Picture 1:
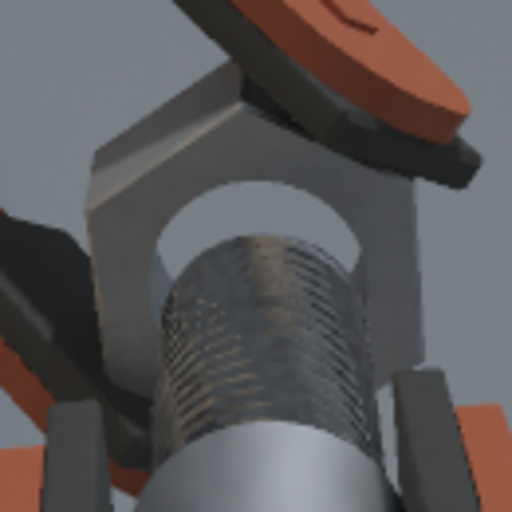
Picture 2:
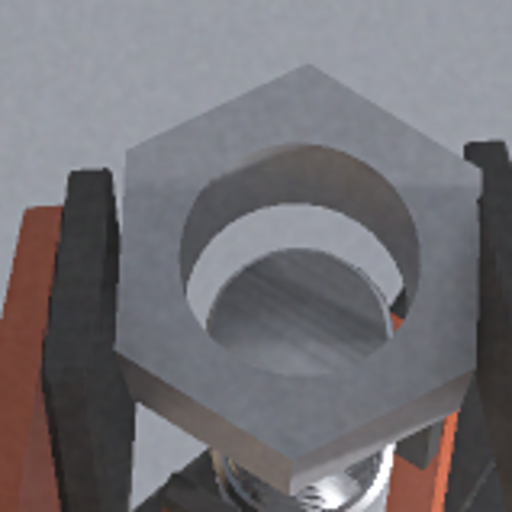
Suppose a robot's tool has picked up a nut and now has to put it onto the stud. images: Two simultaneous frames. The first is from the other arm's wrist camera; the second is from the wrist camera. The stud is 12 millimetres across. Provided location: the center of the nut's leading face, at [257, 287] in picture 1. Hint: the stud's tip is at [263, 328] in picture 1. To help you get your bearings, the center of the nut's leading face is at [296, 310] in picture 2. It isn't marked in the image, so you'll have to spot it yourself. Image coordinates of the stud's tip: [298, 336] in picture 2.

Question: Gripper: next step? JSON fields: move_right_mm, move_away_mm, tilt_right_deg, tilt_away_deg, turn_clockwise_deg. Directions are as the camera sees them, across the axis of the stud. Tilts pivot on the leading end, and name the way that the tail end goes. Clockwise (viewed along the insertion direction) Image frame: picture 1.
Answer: {"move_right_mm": 0.2, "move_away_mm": 0.1, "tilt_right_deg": -1, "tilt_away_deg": 1, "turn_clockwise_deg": 0}
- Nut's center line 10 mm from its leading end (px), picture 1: [258, 227]
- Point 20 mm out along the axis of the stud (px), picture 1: [259, 215]
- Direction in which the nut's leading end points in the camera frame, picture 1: [0.02, 0.53, -0.85]
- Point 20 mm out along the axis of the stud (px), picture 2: [295, 236]
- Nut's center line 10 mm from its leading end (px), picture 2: [300, 259]
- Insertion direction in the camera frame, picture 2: [-0.05, 0.17, 0.98]
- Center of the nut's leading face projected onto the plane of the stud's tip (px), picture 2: [297, 340]
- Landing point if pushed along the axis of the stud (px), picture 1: [258, 327]
